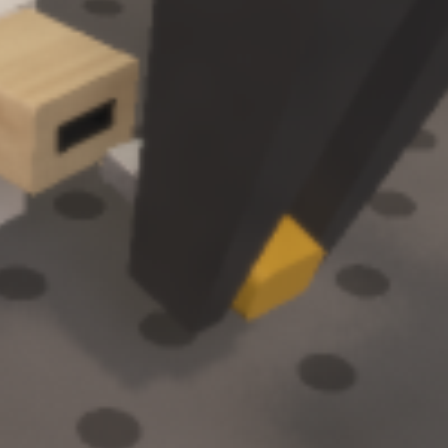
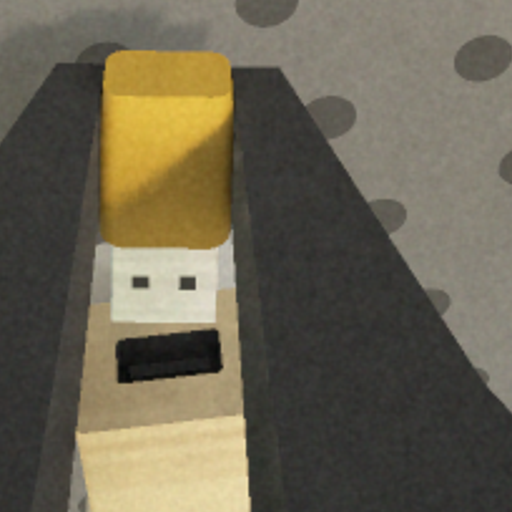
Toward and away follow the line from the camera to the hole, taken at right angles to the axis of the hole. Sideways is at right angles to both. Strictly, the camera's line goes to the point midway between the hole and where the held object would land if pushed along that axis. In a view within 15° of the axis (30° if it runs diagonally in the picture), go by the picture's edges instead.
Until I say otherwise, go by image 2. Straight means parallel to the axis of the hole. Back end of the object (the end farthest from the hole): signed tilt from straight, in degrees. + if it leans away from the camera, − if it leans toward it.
11°
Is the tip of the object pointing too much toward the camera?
Yes
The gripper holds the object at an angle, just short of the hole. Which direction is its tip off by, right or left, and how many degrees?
Left, 6 degrees
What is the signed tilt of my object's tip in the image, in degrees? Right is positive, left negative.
-6°
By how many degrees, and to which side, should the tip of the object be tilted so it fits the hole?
6° to the right
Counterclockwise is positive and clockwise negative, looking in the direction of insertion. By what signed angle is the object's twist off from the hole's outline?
-4°
